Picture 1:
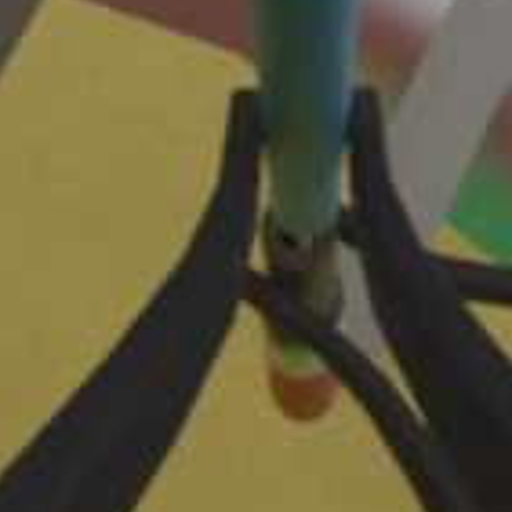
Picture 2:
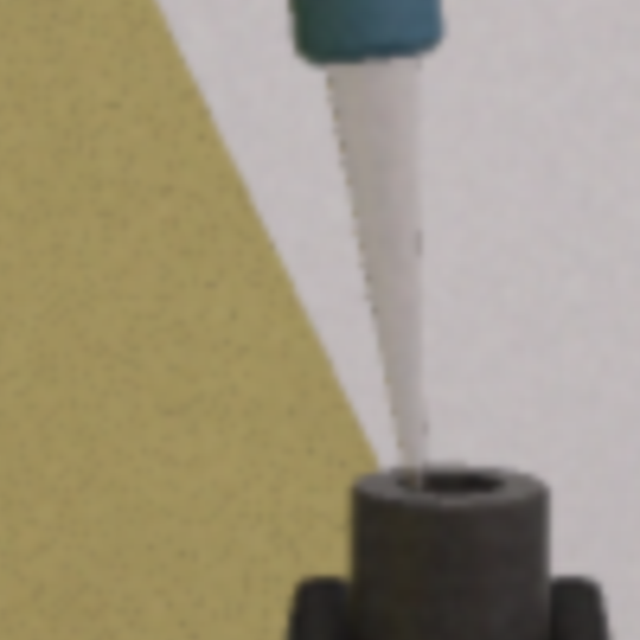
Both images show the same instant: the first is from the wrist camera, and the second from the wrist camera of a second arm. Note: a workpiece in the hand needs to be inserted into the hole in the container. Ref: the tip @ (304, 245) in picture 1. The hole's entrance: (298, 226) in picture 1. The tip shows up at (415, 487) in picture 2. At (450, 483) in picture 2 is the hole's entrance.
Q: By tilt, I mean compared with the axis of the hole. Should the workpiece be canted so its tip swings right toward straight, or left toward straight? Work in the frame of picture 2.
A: Left
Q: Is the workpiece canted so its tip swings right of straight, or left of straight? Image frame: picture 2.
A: Right
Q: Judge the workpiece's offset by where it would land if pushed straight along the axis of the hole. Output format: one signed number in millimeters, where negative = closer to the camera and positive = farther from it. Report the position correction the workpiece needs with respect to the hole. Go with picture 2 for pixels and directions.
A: 2.4
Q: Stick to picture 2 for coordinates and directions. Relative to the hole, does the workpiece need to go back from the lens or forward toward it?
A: Back from the lens, 2.4 mm.
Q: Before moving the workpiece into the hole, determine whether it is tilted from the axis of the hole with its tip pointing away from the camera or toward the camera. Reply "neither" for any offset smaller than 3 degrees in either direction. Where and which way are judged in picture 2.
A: Away
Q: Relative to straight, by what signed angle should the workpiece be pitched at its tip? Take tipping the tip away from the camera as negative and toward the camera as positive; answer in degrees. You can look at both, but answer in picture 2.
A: +5°
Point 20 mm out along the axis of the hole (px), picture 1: (297, 174)
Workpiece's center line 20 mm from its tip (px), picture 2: (384, 182)
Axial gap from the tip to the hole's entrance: 0.2 mm
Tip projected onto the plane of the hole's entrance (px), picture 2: (415, 490)
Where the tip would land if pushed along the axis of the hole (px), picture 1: (304, 246)
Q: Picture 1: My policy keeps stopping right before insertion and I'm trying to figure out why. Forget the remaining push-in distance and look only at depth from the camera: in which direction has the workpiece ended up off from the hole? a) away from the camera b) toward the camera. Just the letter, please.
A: b
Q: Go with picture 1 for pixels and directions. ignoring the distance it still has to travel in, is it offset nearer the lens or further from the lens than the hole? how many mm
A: nearer the lens, 3.2 mm
